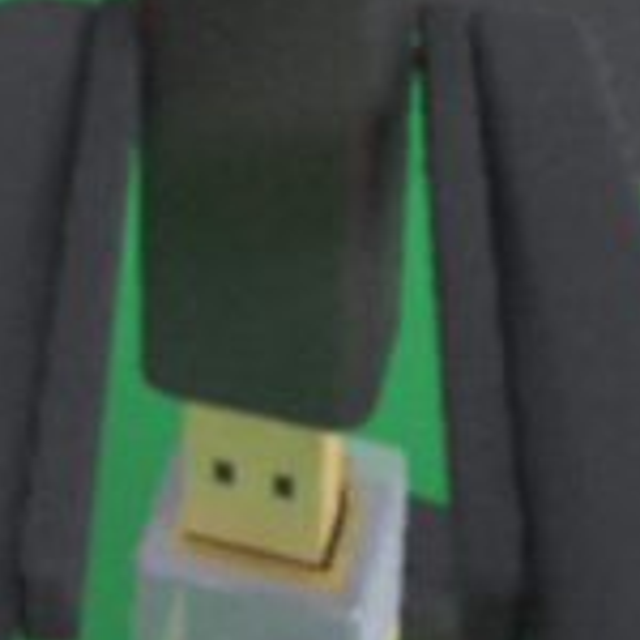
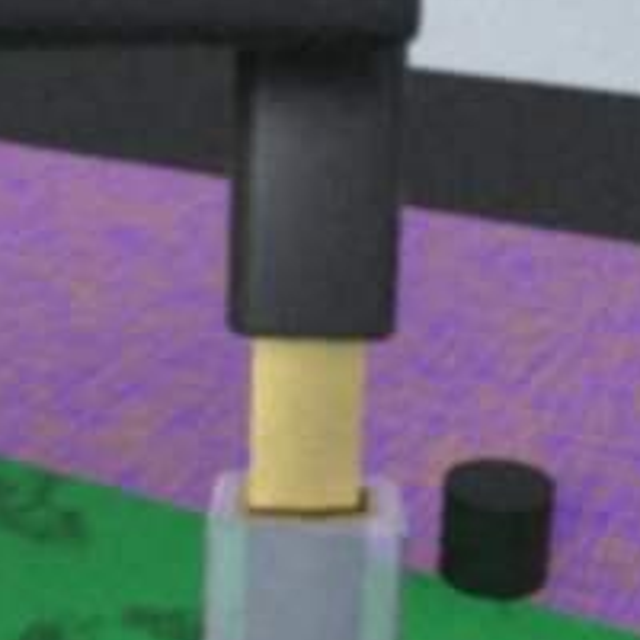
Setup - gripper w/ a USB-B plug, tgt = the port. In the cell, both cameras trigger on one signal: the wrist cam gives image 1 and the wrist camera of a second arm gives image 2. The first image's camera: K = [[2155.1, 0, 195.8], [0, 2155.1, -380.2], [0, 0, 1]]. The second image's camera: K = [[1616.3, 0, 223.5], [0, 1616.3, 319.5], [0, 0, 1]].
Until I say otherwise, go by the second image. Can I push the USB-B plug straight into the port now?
Yes. It's lined up and straight, so push it straight in.
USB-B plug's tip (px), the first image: (268, 502)
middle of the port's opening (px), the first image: (273, 502)
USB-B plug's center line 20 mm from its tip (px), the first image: (274, 241)
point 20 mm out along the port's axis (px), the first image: (279, 241)
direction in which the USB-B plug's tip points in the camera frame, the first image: [0.00, 0.90, 0.43]
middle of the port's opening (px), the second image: (307, 498)
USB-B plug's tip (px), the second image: (304, 495)
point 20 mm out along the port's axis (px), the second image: (318, 209)
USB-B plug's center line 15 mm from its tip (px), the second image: (312, 280)
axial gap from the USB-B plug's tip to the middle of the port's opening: 0 mm
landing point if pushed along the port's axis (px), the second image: (304, 497)
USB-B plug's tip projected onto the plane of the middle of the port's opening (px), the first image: (268, 504)
